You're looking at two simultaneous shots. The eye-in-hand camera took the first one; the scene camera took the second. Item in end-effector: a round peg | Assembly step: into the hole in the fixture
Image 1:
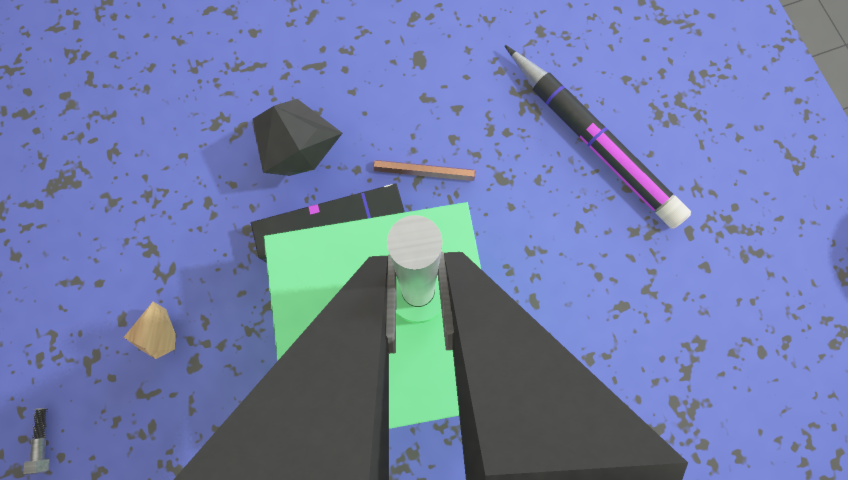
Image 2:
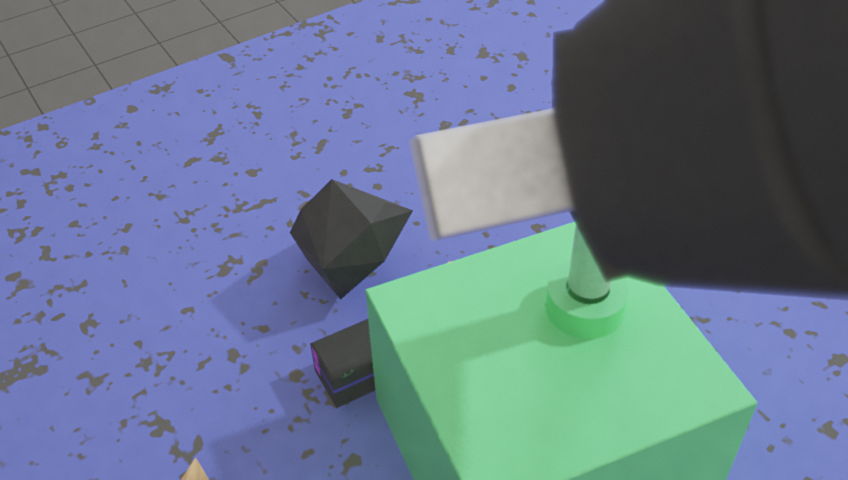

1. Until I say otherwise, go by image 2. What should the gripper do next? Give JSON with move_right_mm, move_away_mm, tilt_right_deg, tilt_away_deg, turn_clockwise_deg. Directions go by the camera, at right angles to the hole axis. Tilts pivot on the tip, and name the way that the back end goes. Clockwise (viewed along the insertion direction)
{"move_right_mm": -0.1, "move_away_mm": 0.1, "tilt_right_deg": 0, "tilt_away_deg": 0, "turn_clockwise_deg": 0}
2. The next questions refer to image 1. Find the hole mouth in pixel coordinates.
(418, 290)
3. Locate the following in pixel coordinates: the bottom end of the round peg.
(418, 289)
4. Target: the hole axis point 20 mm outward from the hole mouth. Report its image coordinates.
(417, 281)
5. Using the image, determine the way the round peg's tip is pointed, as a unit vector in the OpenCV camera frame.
[-0.01, 0.22, 0.98]
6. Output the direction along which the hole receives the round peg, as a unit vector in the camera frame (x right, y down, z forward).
[-0.02, 0.23, 0.97]
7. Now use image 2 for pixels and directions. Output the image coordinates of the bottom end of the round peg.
(589, 282)
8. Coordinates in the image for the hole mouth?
(588, 287)
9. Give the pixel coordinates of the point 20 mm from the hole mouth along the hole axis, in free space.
(596, 231)
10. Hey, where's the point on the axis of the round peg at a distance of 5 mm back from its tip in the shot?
(591, 268)
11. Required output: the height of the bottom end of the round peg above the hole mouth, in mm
2.2 mm
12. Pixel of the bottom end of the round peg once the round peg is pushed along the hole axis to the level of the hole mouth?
(588, 288)
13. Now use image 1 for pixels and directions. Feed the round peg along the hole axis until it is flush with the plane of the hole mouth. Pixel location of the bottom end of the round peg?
(418, 290)
